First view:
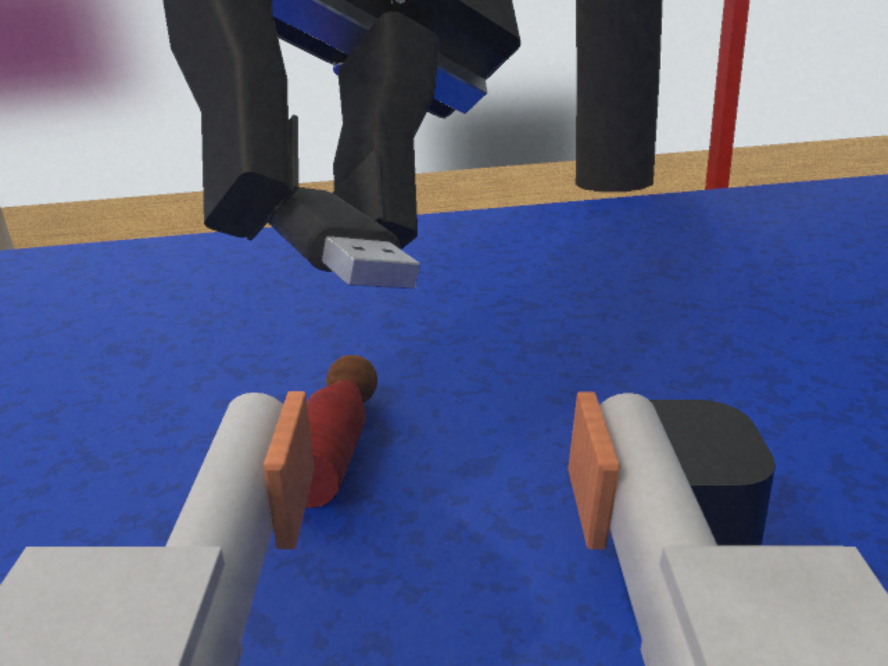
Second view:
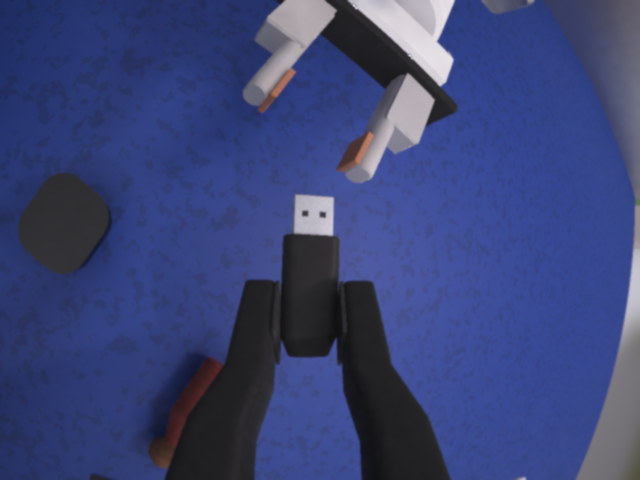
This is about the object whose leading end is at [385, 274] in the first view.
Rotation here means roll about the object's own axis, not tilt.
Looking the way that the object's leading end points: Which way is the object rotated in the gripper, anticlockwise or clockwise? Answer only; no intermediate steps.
Clockwise

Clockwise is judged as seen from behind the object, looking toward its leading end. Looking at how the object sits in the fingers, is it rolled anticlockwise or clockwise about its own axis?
Clockwise

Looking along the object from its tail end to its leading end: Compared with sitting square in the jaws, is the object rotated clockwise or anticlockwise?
Clockwise
